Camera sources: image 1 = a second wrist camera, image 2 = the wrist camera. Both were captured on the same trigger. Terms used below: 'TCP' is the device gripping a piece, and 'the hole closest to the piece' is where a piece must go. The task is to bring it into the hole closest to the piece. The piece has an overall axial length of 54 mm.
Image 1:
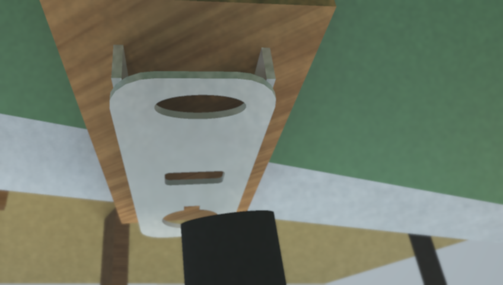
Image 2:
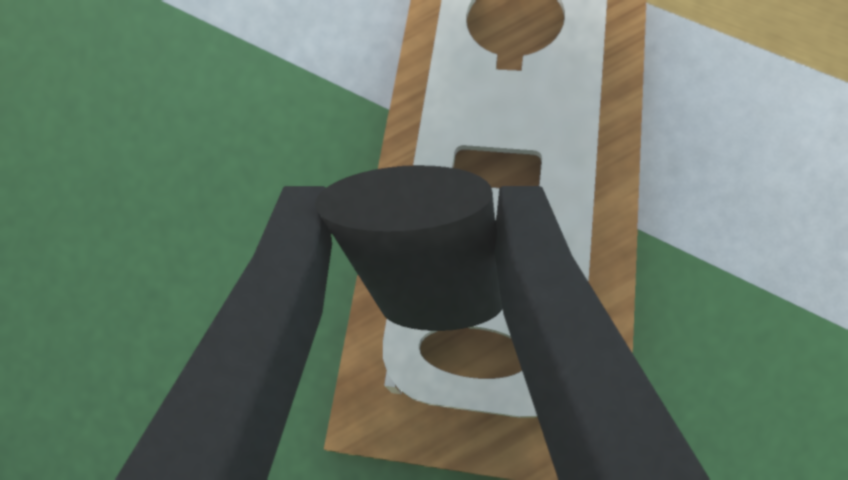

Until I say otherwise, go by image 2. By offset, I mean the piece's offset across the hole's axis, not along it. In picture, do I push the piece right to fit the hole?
Yes

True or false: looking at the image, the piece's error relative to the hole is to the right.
False

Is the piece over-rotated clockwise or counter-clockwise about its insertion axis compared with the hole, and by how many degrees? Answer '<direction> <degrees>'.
counter-clockwise 9

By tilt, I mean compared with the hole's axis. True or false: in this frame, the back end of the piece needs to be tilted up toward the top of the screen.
False

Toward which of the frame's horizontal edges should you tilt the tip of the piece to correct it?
Toward the top edge

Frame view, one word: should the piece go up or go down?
down

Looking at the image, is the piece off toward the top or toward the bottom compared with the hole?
It's off toward the top of the image.

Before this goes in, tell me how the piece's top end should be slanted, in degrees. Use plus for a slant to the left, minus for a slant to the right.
-2°
